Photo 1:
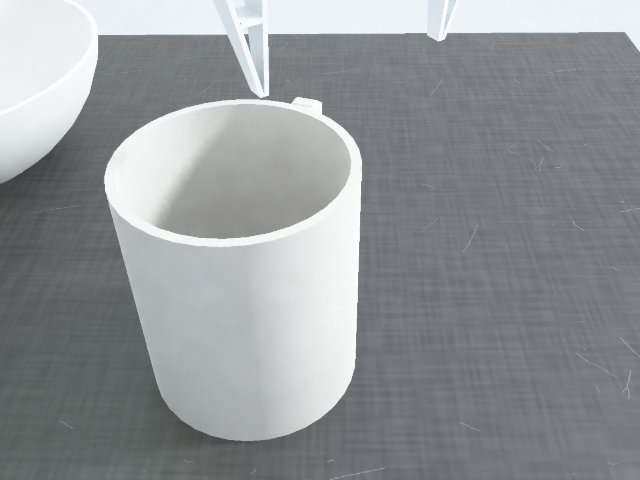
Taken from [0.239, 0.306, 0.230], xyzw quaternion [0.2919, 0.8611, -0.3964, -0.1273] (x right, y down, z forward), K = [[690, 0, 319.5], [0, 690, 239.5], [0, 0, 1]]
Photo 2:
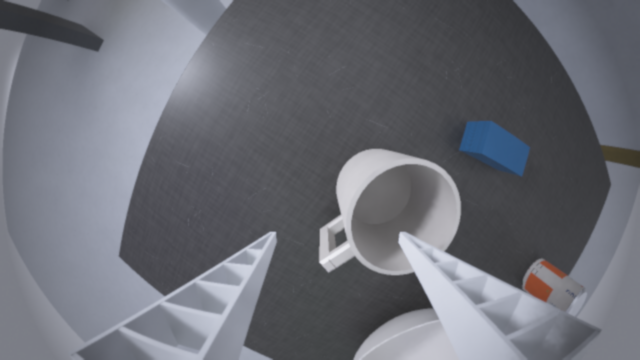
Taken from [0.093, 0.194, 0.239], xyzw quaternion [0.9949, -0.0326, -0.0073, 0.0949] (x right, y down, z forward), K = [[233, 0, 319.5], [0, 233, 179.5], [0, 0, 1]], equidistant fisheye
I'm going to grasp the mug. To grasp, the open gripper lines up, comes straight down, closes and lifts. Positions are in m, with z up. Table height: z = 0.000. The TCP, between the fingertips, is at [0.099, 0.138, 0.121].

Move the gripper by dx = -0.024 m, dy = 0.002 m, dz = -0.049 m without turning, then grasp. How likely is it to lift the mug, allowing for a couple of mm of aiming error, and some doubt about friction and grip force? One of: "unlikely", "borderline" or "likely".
borderline

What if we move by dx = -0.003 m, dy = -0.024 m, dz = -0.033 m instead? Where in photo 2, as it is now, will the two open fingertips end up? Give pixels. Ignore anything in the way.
[285, 247] and [380, 247]

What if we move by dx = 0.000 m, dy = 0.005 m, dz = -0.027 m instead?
[282, 212] and [387, 213]

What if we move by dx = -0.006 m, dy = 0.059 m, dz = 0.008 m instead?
[247, 130] and [393, 131]

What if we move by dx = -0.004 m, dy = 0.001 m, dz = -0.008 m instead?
[272, 229] and [389, 230]
